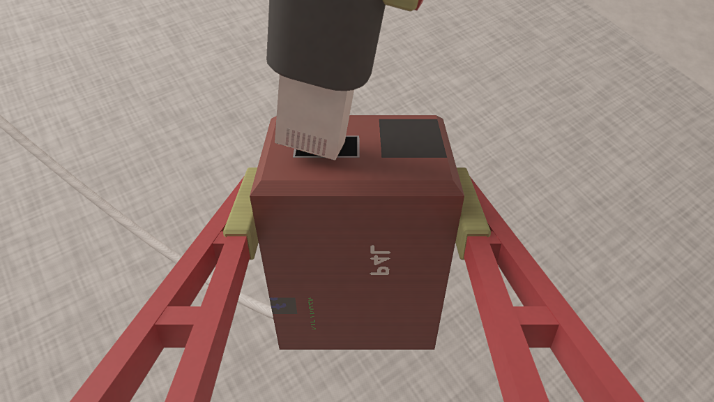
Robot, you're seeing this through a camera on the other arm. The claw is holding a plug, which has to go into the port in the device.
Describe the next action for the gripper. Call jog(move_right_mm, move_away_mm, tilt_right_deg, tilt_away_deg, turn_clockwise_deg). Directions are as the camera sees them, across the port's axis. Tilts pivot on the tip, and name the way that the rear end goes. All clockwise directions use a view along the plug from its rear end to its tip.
jog(3.1, 3.0, -10, 1, -14)
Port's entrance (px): [327, 146]
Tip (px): [310, 143]
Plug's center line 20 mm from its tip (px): [323, 39]
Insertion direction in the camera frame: [0.00, 0.76, 0.65]
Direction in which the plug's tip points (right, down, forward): [-0.17, 0.75, 0.64]
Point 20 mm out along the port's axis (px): [322, 46]
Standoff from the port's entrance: 2.8 mm
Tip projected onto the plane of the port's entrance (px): [311, 155]
